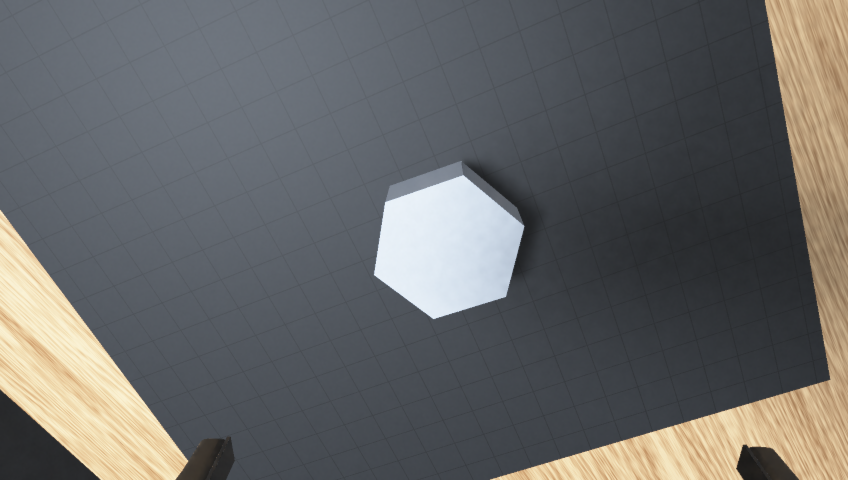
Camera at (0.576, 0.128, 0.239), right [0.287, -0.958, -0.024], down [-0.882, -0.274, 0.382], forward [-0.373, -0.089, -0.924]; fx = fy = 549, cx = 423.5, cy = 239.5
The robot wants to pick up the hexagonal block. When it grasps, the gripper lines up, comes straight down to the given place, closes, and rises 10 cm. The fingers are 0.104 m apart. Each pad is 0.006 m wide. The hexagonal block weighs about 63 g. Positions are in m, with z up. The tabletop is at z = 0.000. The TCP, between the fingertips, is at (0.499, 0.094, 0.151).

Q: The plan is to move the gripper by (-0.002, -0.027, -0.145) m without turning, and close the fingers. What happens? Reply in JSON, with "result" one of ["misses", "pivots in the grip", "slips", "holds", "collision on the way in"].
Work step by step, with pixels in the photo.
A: Open fingertips: (400, 233) and (628, 234)
Their height above the table: 0.005 m
Way in: a finger hits the hexagonal block at (397, 254).
Answer: {"result": "collision on the way in"}

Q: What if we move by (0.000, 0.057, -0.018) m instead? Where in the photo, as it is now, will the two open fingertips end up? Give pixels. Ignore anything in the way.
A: (15, 331) and (469, 336)

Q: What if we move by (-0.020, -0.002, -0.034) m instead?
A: (272, 413) and (648, 418)

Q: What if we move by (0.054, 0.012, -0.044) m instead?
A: (282, 140) and (715, 141)
